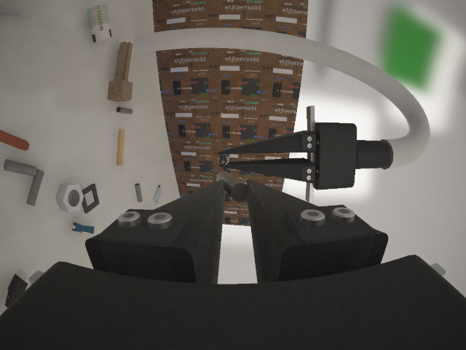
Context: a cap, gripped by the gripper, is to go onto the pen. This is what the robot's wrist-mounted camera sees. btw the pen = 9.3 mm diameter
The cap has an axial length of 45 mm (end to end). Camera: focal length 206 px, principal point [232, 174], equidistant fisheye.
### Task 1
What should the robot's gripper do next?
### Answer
Swing the cap's back end 17° left, pivoting on its leading end. Move the cap 3 mm left and 5 mm toward the top of the picture. Then push it straight on.
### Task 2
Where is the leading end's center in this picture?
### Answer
[223, 178]
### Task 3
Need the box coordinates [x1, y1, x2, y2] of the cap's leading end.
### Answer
[216, 170, 230, 185]
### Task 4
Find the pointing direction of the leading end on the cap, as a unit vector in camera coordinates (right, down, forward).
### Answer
[-0.28, -0.19, 0.94]
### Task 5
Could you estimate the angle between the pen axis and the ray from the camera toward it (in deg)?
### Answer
10
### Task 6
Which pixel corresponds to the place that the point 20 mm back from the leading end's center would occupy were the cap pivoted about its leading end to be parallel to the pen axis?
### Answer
[222, 184]
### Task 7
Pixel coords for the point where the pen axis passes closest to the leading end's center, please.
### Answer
[219, 171]
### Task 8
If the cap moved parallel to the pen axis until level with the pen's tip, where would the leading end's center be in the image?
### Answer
[225, 167]
